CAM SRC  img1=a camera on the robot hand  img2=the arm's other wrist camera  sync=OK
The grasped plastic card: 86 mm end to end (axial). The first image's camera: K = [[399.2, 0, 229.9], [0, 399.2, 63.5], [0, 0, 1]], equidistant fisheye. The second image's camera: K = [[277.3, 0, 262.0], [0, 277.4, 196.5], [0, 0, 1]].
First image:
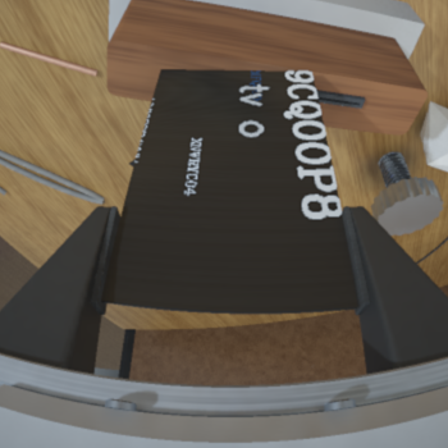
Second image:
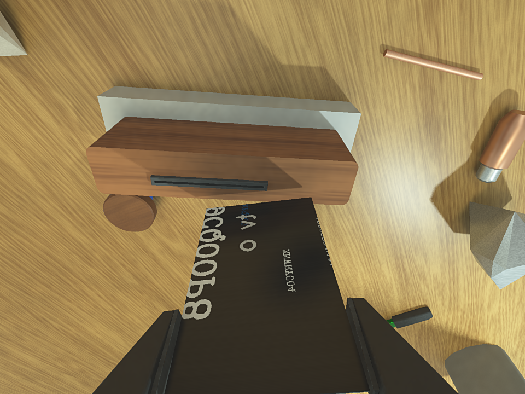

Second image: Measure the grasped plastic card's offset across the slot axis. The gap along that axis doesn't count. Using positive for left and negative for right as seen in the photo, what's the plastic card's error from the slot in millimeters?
-25.5 mm

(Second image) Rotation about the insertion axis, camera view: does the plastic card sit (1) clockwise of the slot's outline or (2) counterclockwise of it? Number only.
2

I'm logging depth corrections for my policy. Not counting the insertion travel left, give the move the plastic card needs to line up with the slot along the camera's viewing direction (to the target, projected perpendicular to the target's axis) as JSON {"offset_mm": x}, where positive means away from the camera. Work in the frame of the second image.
{"offset_mm": -6.1}

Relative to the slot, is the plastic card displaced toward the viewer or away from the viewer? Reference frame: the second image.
Away from the viewer

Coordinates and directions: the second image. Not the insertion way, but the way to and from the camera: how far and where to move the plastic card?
6.1 mm closer to the camera
